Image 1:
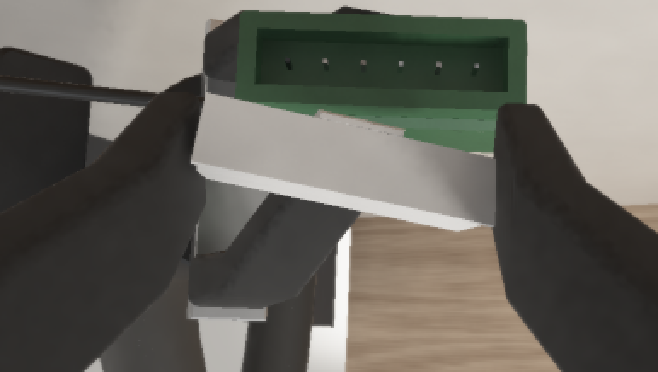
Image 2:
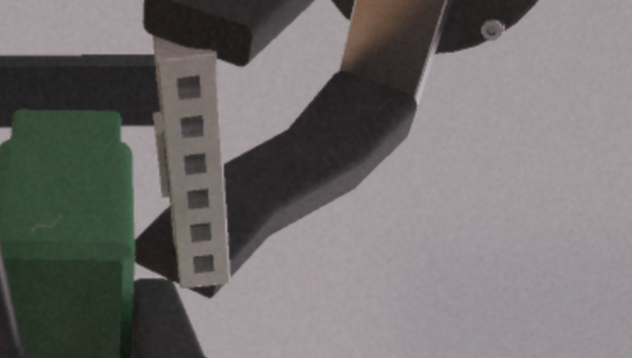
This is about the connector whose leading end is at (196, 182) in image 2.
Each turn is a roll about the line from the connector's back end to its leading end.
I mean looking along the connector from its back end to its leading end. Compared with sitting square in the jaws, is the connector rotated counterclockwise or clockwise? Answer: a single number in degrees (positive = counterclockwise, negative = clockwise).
-8.7
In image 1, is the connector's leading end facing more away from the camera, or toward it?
away
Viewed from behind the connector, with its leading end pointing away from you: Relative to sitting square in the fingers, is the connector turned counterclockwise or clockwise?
clockwise
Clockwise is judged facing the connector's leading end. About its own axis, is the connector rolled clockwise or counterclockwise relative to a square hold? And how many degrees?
counterclockwise, 8.7°
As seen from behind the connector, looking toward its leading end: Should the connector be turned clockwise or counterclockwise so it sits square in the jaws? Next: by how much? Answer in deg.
counterclockwise, 8.7°
